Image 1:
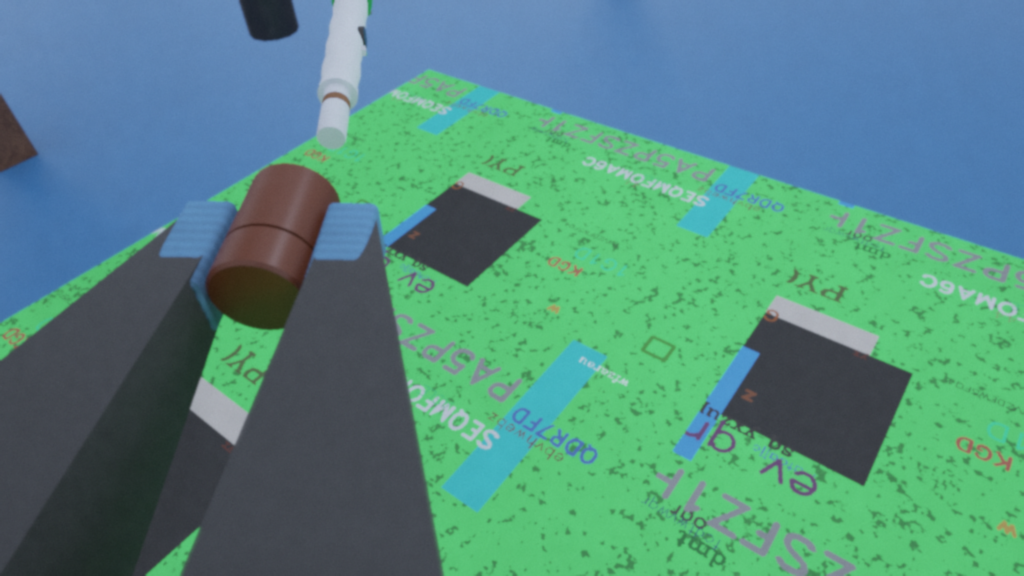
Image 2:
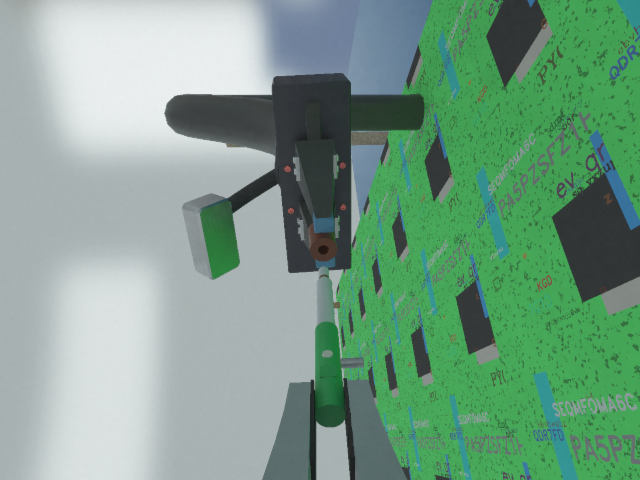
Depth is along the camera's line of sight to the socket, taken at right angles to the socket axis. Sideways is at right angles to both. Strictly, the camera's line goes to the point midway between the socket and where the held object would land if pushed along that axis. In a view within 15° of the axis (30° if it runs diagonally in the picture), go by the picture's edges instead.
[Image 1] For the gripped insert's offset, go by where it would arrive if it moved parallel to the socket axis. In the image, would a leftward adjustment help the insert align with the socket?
Yes
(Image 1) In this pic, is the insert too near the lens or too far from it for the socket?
Too near
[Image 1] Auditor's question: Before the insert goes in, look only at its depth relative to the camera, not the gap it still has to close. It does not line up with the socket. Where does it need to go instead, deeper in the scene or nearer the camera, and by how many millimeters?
Deeper in the scene, 2.5 mm
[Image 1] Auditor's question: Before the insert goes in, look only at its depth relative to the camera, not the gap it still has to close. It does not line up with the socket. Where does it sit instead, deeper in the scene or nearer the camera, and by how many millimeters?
Nearer the camera, 2.5 mm
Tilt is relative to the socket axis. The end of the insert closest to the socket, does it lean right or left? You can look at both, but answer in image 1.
It leans right.
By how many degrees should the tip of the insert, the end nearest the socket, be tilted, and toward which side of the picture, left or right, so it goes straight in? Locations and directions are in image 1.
7° to the left
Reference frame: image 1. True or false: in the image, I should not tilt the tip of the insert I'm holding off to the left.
False
